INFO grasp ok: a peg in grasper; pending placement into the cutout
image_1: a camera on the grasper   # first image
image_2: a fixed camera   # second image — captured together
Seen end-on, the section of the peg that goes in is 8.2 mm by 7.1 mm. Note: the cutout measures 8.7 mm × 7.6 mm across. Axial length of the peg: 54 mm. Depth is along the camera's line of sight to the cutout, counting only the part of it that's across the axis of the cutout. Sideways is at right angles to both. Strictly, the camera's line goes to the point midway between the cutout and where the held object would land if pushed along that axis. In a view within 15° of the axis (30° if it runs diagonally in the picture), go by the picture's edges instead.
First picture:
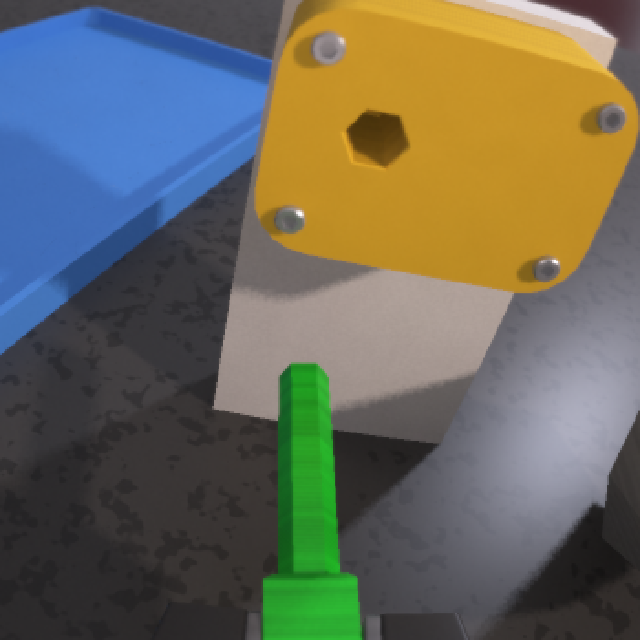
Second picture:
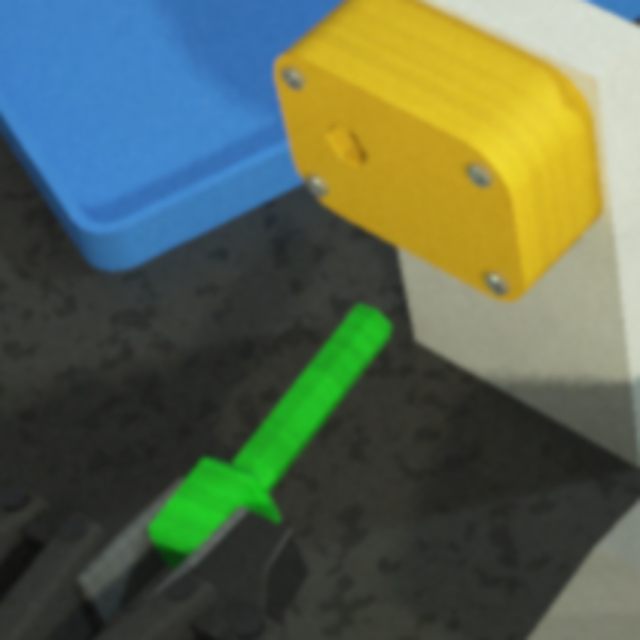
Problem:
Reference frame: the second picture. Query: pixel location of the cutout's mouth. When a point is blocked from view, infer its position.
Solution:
[346, 145]
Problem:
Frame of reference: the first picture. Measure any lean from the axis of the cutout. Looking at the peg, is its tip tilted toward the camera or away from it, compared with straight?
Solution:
toward
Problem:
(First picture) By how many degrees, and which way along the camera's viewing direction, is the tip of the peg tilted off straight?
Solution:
6° toward the camera
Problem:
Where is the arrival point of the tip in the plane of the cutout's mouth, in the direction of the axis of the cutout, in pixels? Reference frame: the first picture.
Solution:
[303, 372]
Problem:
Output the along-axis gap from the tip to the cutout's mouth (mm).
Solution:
0.6 mm
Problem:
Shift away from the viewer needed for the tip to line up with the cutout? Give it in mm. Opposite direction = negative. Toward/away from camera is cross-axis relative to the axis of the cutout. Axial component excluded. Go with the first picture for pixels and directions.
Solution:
-41.7
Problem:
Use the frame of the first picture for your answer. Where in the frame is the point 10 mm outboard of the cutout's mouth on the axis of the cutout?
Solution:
[379, 175]
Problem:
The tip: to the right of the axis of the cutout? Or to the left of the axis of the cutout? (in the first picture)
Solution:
left
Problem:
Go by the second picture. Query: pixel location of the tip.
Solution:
[374, 319]
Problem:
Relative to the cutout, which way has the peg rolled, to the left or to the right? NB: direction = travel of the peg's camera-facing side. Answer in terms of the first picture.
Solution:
left
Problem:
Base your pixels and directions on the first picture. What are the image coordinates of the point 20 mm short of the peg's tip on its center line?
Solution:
[306, 480]
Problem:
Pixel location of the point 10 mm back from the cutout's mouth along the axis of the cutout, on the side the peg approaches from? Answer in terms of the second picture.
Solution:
[305, 184]
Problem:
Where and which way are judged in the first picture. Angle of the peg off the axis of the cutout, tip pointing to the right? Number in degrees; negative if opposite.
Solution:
-4
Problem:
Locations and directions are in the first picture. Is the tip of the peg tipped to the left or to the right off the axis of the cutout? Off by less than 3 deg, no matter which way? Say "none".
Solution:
left
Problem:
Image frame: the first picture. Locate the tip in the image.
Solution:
[303, 375]
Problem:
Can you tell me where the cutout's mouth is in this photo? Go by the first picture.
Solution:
[376, 140]
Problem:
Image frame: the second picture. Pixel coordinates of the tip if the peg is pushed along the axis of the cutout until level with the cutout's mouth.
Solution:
[377, 317]
